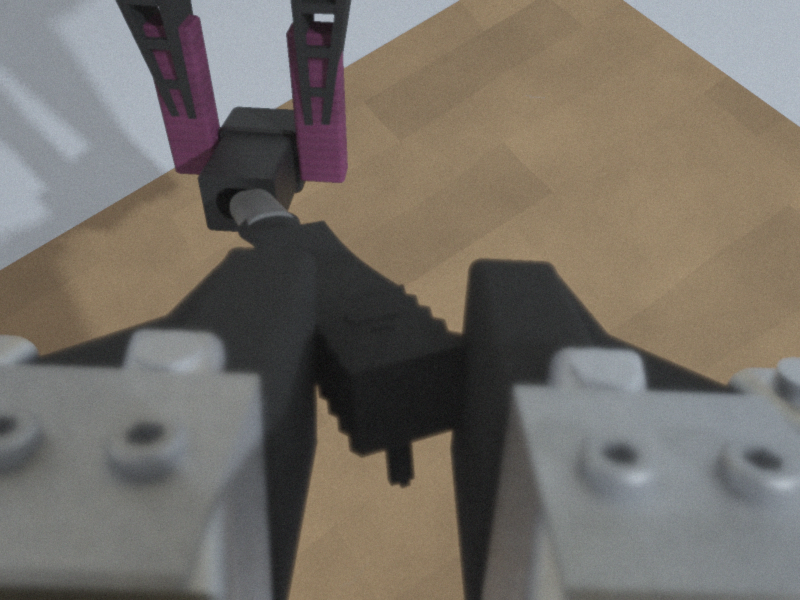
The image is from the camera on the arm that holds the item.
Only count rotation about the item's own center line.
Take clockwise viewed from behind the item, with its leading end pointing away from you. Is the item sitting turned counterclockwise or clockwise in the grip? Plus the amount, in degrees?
Counterclockwise, 7.2°
